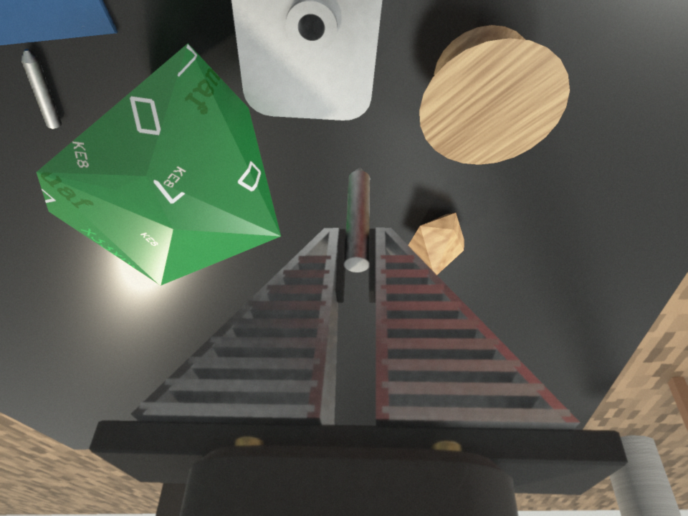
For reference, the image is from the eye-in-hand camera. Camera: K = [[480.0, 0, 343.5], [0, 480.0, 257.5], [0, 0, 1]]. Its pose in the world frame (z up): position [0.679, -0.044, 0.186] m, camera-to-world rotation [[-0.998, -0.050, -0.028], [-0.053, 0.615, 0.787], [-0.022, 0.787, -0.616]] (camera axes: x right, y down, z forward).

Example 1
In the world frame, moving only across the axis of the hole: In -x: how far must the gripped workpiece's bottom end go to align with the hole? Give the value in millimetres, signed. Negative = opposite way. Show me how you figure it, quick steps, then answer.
Move right ≈ -17.3 mm, along [-1.00, 0.01, 0.00]
Move away from the camera ≈ -25.3 mm, along [0.01, 1.00, 0.00]
x: -17.3 × -1.0 + -25.3 × 0.01 = 17.0 mm
=> -17.0
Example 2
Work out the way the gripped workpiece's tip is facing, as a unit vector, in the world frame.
[-0.02, -0.01, -1.00]
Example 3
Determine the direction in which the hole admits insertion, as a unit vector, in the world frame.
[0.00, 0.00, -1.00]
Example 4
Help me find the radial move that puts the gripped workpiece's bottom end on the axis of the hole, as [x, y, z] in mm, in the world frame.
[17.0, -25.5, 0.0]
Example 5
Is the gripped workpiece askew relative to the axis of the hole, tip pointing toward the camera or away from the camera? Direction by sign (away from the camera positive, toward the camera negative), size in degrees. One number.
-1
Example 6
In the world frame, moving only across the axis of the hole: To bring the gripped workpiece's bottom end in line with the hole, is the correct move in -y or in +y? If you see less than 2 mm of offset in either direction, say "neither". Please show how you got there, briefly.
Move right ≈ -17.3 mm, along [-1.00, 0.01, 0.00]
Move away from the camera ≈ -25.3 mm, along [0.01, 1.00, 0.00]
y: -17.3 × 0.01 + -25.3 × 1.0 = -25.5 mm
=> -y
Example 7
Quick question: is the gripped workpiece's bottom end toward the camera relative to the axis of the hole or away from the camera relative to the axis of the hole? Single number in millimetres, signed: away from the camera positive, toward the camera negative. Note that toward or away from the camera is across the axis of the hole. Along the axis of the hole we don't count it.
25.3
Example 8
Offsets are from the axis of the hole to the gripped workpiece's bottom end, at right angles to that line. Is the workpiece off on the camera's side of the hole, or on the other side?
the other side
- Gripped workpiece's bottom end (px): (359, 169)
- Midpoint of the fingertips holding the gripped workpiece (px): (357, 235)
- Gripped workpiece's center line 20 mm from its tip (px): (358, 218)
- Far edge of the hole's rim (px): (311, 40)
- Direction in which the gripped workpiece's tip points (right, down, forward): [0.04, -0.79, 0.61]
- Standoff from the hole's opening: 35.0 mm
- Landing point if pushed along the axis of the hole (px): (359, 102)
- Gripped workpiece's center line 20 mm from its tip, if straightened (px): (359, 217)
